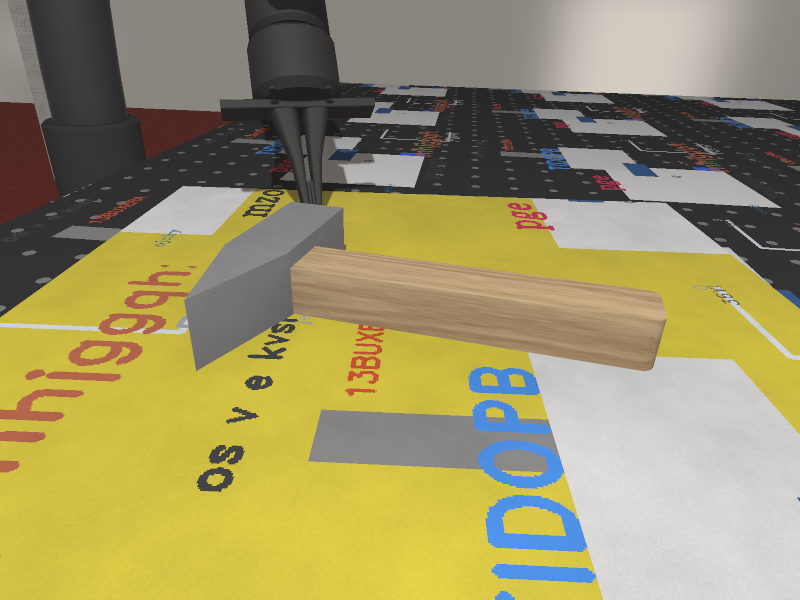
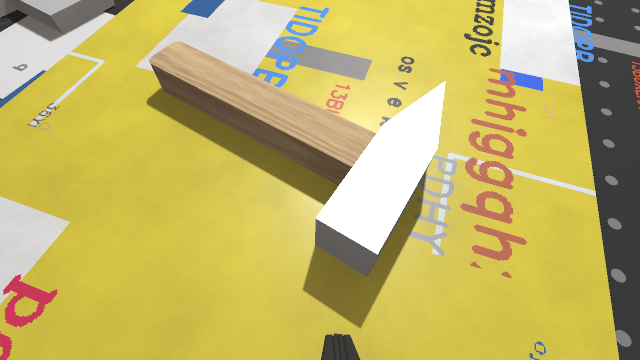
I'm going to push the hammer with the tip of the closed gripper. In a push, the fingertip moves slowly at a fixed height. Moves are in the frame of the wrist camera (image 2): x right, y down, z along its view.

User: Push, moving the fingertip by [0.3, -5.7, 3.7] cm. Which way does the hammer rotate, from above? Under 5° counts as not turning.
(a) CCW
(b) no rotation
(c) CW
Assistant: c
